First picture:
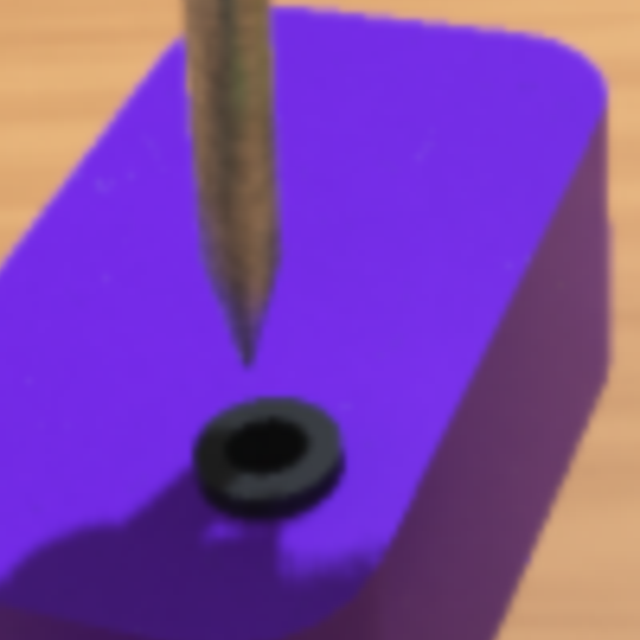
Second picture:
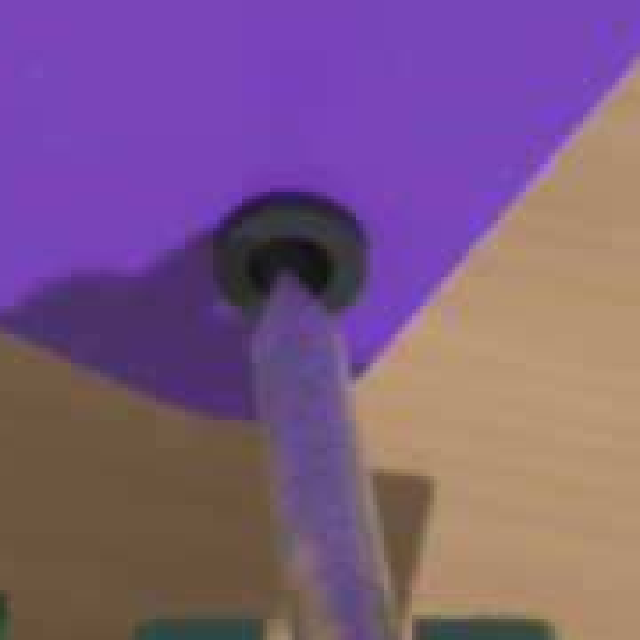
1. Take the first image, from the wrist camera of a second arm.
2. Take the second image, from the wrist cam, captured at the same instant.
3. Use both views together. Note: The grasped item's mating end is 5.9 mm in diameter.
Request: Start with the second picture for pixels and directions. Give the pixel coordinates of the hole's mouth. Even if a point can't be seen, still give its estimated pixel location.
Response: (290,270)
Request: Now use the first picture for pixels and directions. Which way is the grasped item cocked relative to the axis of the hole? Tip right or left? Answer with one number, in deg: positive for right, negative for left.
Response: -5.1
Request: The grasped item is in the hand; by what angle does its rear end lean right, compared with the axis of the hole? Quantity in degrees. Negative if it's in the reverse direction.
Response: +5.1
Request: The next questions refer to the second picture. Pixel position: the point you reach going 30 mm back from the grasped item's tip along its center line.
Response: (330,549)
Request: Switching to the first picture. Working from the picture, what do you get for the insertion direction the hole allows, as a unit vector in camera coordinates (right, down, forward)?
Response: [0.10, 0.74, 0.67]
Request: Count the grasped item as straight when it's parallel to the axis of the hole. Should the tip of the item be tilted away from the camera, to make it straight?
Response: Yes
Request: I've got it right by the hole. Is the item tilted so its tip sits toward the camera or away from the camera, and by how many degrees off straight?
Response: Tip toward the camera, 9.8°
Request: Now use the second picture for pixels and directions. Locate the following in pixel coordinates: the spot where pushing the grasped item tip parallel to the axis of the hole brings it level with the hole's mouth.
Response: (286,230)
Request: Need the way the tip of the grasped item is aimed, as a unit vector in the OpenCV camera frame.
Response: [-0.10, -0.47, 0.87]
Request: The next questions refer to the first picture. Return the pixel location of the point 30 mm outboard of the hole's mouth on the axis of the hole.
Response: (210,94)
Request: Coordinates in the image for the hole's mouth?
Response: (267,446)
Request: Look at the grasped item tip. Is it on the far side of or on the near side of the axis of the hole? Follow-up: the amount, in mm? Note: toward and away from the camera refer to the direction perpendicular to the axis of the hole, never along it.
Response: far side, 4 mm
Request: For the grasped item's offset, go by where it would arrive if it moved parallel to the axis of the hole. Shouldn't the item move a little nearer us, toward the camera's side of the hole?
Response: Yes
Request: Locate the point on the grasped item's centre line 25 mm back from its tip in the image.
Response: (228,34)
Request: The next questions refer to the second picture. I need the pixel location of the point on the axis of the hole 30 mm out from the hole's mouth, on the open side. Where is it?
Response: (284,593)
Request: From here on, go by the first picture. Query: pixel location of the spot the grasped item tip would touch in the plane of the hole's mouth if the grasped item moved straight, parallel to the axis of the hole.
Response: (256,415)
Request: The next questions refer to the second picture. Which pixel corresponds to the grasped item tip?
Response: (286,276)
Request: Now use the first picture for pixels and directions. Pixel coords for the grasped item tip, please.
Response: (247,364)
